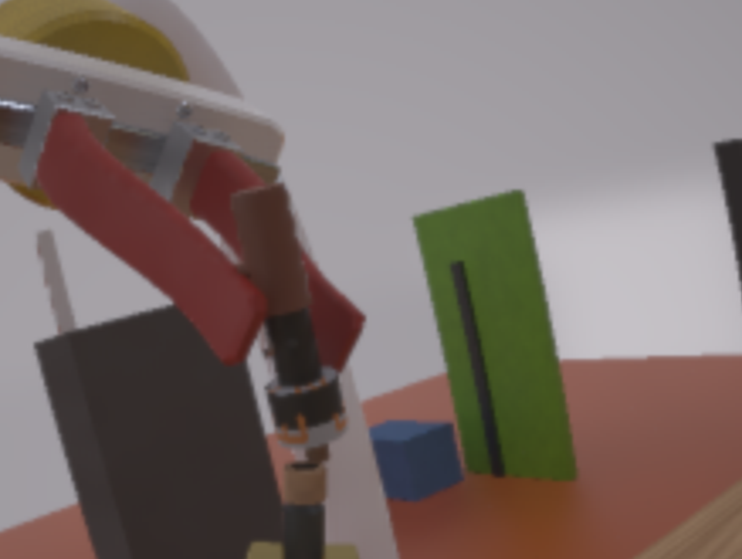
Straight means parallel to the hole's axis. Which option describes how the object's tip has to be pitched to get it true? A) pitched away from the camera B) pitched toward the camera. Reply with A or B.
B

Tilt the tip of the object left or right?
Left

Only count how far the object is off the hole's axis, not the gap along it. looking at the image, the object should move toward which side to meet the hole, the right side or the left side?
the left side

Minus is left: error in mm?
2.9 mm

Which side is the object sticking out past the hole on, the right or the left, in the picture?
right
